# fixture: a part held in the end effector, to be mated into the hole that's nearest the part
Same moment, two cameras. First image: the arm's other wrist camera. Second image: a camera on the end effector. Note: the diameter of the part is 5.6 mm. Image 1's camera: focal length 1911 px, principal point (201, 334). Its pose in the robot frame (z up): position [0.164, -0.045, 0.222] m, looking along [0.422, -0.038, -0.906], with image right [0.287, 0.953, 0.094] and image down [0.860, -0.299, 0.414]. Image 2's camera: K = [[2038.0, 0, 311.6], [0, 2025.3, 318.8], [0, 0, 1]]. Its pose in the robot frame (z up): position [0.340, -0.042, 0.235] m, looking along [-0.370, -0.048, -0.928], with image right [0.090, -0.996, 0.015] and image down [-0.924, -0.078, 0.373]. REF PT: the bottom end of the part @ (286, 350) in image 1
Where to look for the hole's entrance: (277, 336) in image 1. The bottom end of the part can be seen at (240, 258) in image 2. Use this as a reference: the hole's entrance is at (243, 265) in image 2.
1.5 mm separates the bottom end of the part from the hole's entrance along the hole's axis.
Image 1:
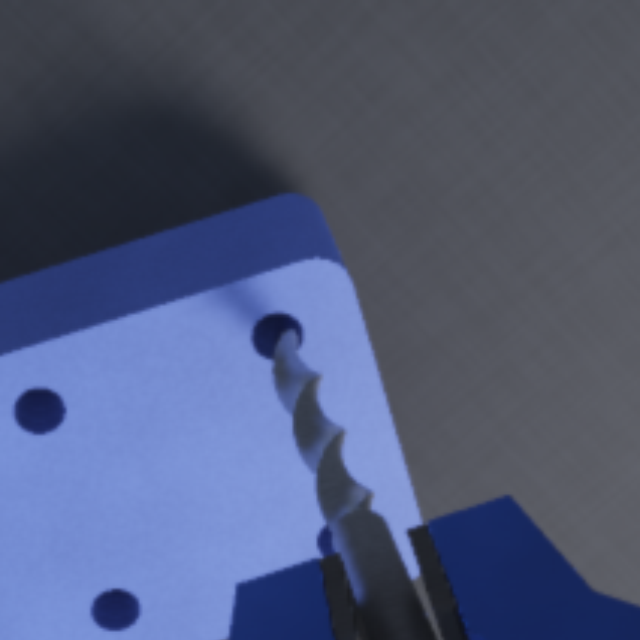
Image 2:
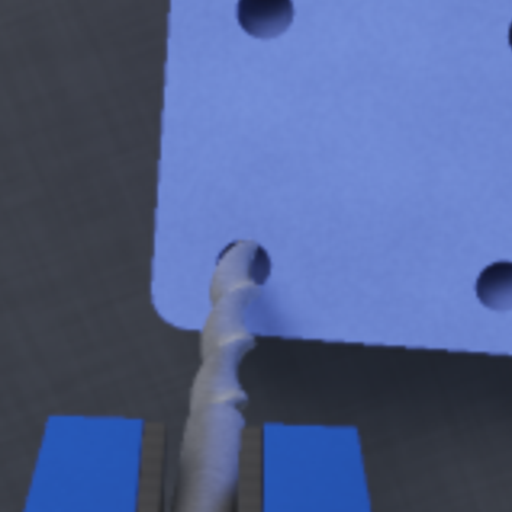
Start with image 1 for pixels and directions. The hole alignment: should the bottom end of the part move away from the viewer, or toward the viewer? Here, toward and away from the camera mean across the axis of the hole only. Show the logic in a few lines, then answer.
Image 1: leading end at (286, 350), hole at (277, 336)
Image 2: leading end at (240, 258), hole at (243, 265)
Let g be the gap along the axis, d the offset away from image 1's camera, and s the offset to the right in image 1
s ≈ 0.5 mm
In image 1 it looks 1.8 mm out along the axis: 0.43 g + 0.9 d = 1.8
In image 2 it looks -0.8 mm out along the axis: 0.35 g - 0.94 d - 0.03 s = -0.8
Solving: g = 1.4 mm, d = 1.3 mm
Answer: Toward

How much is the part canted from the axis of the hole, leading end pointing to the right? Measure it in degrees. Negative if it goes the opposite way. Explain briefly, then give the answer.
Leading end at (286, 350)
50 mm back along its center line: (373, 566)
If it were straight, that would be at (358, 578)
The difference has a component of 17.6 px to the right
At about 10.84 px/mm, that's 17.6 / 10.84 = 1.6 mm
Its tail end leans asin(1.6 / 50) = 2° that way, so its leading end points to the left
Answer: -2

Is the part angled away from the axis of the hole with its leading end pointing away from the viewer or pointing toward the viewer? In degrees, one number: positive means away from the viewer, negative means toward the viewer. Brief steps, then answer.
Leading end at (286, 350)
50 mm back along its center line: (373, 566)
If it were straight, that would be at (358, 578)
The difference has a component of 6.6 px toward the viewer
At about 9.15 px/mm, that's 6.6 / 9.15 = 0.7 mm
Its tail end leans asin(0.7 / 50) = 1° that way, so its leading end points away from the viewer
Answer: 1
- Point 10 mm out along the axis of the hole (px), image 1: (289, 373)
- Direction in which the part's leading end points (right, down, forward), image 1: [-0.12, -0.39, 0.91]
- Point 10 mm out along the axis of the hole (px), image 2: (242, 298)
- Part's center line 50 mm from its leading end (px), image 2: (211, 459)
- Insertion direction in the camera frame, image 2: [-0.02, -0.37, 0.93]
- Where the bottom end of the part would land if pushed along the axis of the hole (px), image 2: (240, 254)
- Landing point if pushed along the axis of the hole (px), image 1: (284, 345)
